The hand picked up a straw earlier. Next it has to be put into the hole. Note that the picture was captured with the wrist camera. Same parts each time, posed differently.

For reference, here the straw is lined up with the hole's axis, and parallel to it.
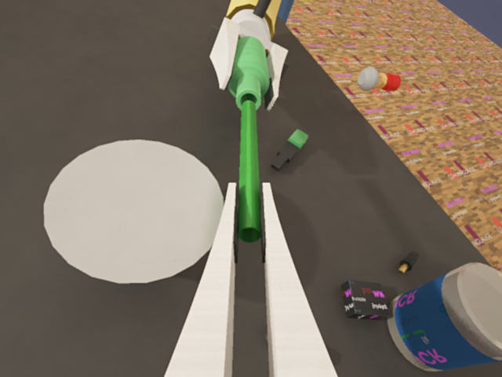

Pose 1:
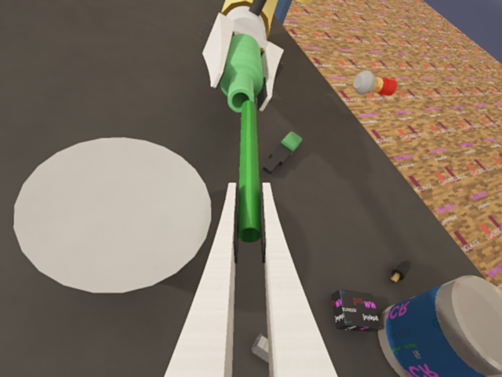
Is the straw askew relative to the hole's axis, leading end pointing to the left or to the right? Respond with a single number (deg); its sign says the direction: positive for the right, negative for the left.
0
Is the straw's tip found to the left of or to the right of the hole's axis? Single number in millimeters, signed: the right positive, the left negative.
6.1
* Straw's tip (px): (248, 107)
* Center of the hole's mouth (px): (240, 100)
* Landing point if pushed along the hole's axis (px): (248, 107)
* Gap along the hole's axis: 0.2 mm

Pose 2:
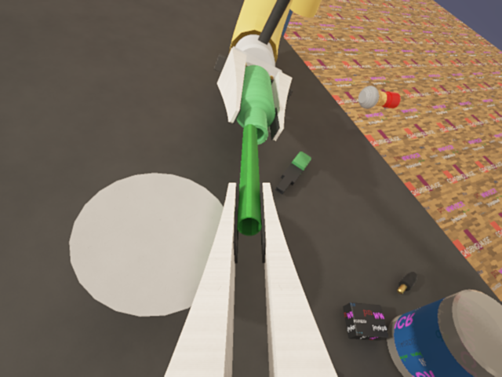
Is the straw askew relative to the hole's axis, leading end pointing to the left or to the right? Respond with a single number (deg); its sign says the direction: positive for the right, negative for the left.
0
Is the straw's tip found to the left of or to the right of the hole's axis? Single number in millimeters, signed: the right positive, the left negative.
-4.9
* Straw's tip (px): (250, 130)
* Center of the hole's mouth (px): (256, 135)
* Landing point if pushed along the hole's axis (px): (250, 126)
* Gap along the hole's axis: 7.1 mm

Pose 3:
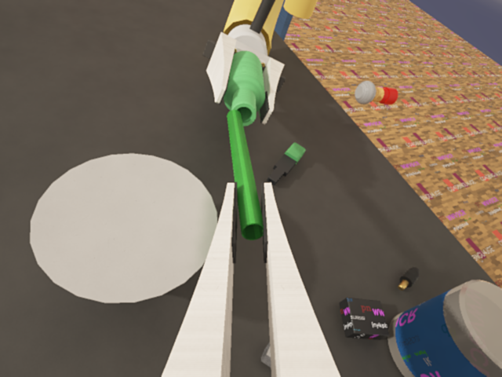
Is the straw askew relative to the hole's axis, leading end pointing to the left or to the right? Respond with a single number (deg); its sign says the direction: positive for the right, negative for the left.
-6
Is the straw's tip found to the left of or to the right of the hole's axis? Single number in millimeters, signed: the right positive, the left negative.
-7.5
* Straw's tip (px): (234, 116)
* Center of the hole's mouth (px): (243, 114)
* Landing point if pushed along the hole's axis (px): (234, 115)
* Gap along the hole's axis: 1.9 mm

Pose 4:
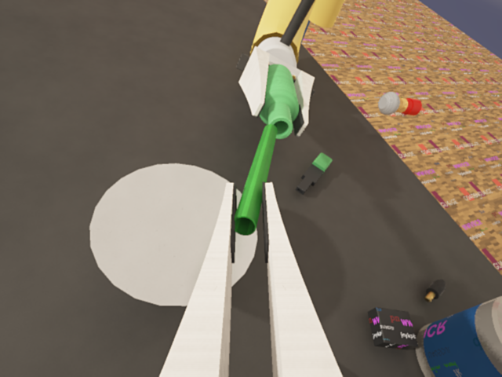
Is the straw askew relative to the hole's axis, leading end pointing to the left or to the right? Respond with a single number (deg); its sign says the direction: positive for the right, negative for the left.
6
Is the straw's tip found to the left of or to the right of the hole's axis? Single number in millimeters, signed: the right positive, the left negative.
-8.2
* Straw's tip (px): (270, 130)
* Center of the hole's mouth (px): (280, 128)
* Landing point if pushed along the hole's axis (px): (270, 126)
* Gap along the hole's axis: 6.9 mm

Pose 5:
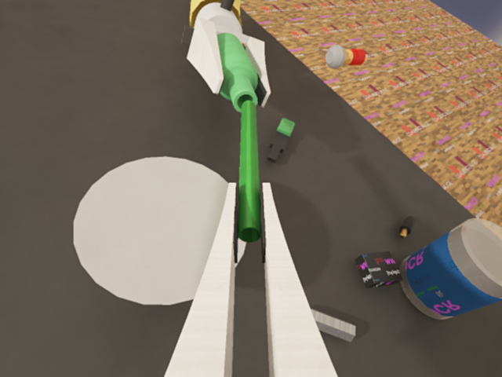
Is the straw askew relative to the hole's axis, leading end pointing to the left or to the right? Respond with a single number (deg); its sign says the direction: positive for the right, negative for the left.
9
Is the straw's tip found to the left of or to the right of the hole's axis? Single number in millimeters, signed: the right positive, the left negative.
1.0
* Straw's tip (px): (248, 107)
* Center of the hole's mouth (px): (245, 102)
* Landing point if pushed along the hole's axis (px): (245, 99)
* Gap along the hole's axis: 12.5 mm

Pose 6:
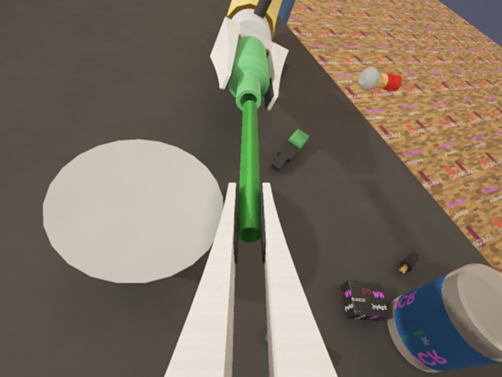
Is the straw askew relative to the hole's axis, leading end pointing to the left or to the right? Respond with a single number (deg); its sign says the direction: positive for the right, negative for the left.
0
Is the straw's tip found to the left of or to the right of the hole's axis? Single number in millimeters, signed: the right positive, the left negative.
1.1
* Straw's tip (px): (250, 107)
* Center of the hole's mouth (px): (248, 101)
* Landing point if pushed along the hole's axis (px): (250, 101)
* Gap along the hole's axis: 9.6 mm

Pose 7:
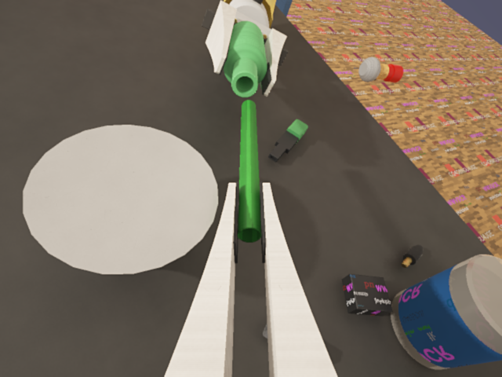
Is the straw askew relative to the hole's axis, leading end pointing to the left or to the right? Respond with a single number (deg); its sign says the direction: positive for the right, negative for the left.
0
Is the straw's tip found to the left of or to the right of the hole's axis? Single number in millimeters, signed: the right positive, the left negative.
3.0
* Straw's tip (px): (248, 106)
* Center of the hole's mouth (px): (244, 85)
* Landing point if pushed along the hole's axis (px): (248, 103)
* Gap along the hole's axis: 6.2 mm
